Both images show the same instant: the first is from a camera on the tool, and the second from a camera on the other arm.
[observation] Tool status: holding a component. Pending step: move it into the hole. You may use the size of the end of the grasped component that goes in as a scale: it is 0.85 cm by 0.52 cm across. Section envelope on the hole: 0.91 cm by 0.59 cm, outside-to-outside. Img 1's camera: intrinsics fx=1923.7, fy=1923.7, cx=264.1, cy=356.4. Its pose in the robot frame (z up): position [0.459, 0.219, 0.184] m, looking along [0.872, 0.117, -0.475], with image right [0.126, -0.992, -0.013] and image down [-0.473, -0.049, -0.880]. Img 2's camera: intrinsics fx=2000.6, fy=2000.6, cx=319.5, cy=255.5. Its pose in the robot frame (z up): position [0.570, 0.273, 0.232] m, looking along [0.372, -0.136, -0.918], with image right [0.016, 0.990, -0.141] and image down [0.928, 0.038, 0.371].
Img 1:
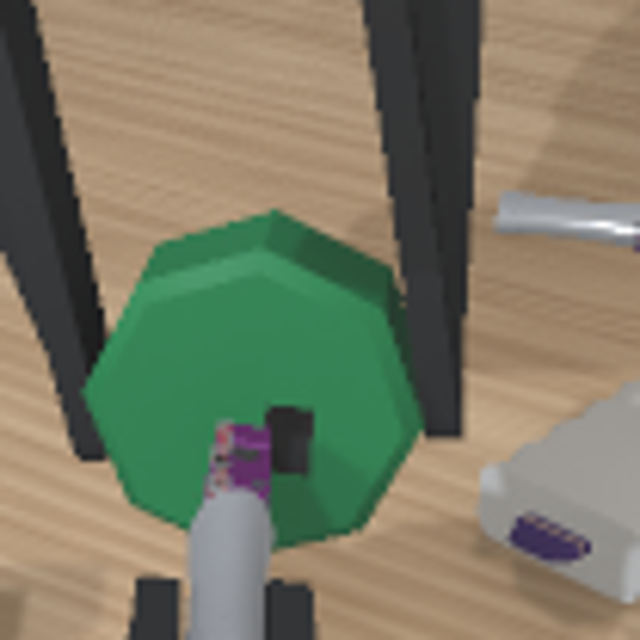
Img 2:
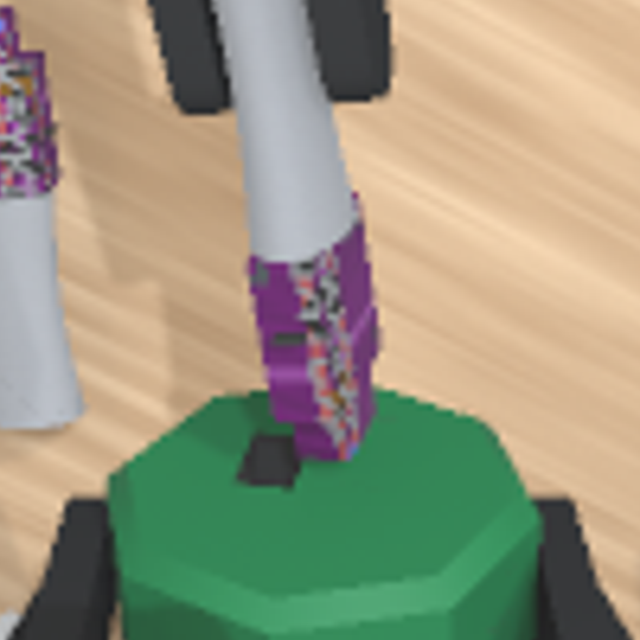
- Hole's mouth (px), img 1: (288, 440)
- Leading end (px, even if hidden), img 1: (235, 455)
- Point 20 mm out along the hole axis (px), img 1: (267, 517)
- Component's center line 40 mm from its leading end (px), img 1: (225, 621)
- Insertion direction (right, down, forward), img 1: [0.13, -0.39, 0.91]
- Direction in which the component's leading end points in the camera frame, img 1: [0.01, -0.38, 0.93]
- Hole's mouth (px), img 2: (273, 460)
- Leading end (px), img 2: (338, 436)
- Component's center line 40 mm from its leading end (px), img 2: (273, 49)
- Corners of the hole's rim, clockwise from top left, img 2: (254, 432), (312, 437), (292, 489), (232, 483)
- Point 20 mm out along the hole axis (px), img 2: (264, 276)
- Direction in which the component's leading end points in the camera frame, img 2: [0.15, 0.88, 0.45]
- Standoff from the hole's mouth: 2.2 mm
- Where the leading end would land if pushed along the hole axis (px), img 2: (339, 455)
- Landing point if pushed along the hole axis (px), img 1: (237, 448)

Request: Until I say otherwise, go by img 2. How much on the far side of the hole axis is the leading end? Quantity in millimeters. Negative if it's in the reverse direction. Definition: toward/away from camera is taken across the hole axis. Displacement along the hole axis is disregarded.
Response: 0.4

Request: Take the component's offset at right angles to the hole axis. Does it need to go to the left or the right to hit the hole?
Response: left

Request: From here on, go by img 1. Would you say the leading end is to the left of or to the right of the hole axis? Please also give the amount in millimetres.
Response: Left, 5.7 mm
